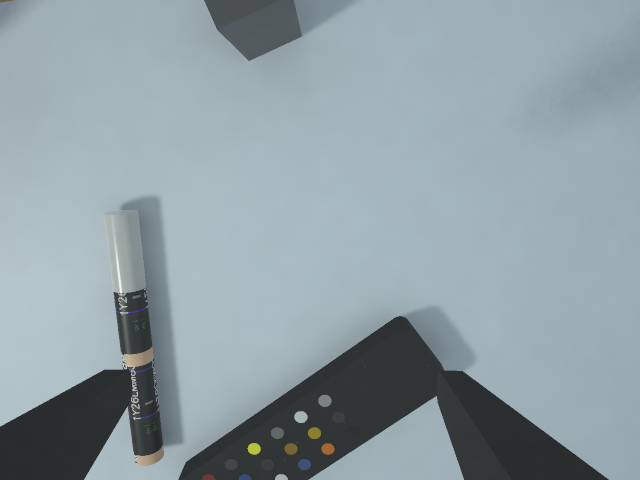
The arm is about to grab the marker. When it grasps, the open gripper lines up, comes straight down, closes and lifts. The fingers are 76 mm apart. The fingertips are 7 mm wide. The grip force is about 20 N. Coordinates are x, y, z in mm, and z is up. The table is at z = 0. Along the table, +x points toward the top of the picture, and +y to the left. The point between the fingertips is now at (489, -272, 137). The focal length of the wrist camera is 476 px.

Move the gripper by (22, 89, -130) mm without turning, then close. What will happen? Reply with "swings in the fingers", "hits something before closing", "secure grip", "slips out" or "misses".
secure grip

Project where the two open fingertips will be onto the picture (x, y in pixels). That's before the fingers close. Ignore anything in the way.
(55, 211) and (204, 212)
